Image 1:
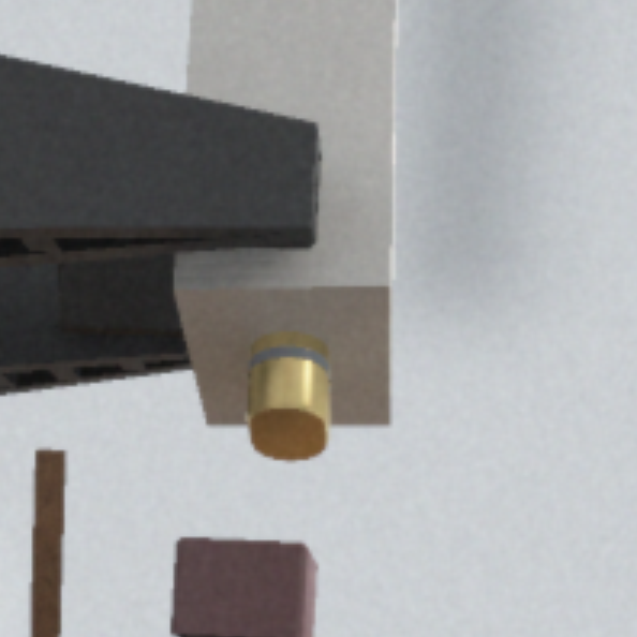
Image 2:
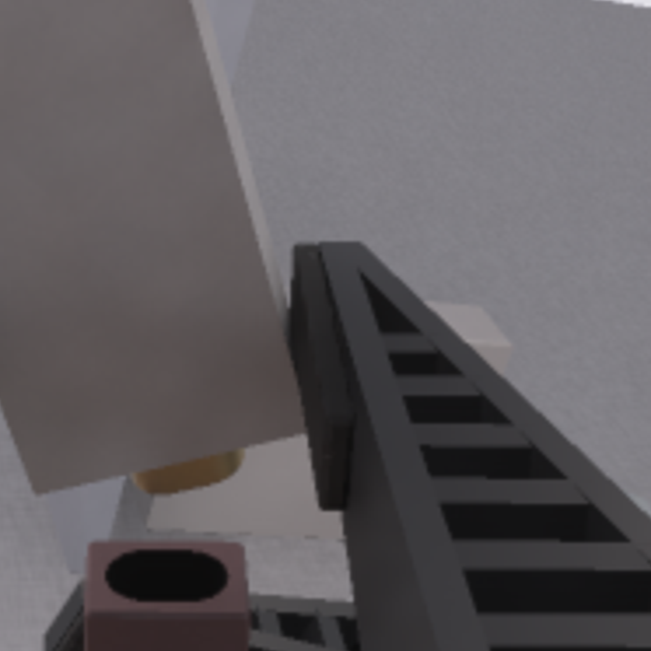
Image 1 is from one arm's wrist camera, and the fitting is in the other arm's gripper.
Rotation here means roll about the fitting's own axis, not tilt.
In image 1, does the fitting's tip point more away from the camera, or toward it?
toward
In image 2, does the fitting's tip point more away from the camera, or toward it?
away
